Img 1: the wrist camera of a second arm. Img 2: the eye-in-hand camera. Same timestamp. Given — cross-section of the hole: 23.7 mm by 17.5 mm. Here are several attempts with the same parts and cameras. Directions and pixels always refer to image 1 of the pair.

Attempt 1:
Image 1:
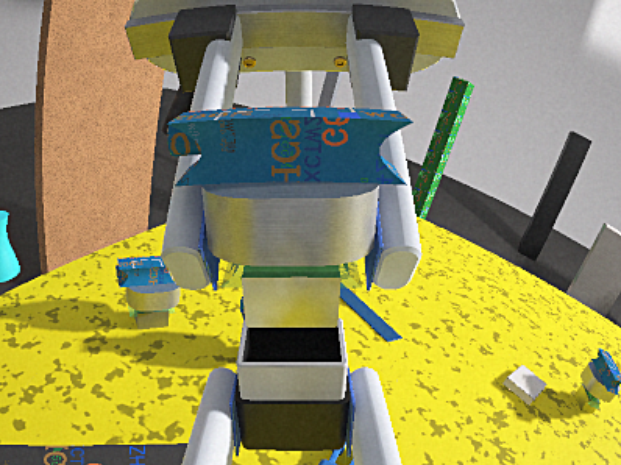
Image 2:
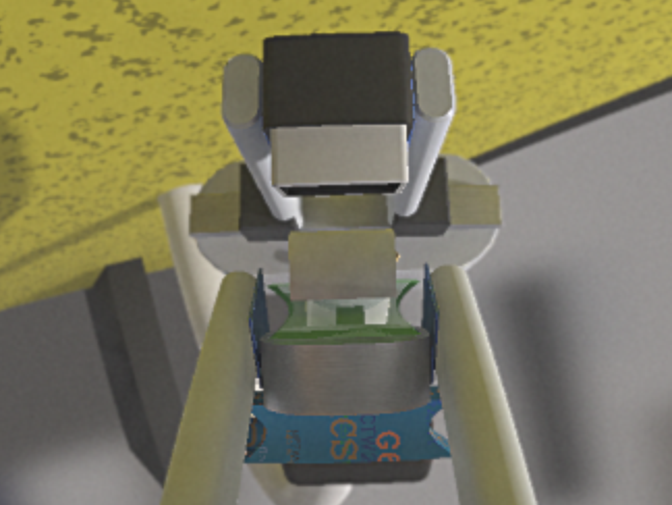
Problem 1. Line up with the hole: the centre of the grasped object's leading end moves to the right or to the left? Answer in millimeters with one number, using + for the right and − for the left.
0.0
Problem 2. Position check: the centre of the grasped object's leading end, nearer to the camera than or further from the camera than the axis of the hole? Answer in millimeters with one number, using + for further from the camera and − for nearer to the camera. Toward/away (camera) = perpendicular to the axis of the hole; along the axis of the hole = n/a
0.0
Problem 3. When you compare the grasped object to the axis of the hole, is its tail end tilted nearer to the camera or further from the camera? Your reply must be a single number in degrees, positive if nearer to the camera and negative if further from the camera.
0

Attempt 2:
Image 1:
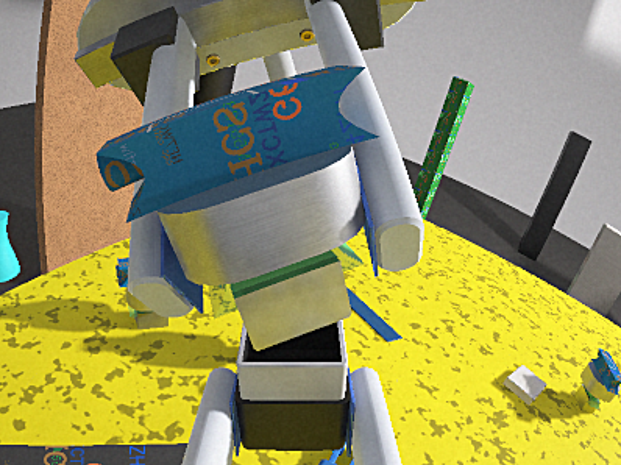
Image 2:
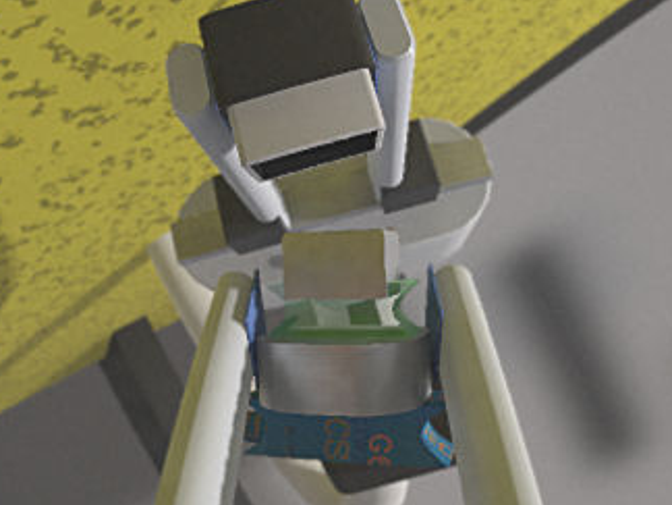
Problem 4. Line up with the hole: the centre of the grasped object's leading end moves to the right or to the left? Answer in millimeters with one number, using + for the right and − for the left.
-0.7
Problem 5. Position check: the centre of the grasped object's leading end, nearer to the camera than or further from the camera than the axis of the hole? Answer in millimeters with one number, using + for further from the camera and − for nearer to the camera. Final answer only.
-10.5
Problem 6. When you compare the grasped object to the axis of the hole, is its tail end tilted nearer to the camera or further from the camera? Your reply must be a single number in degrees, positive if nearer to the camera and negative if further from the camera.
1
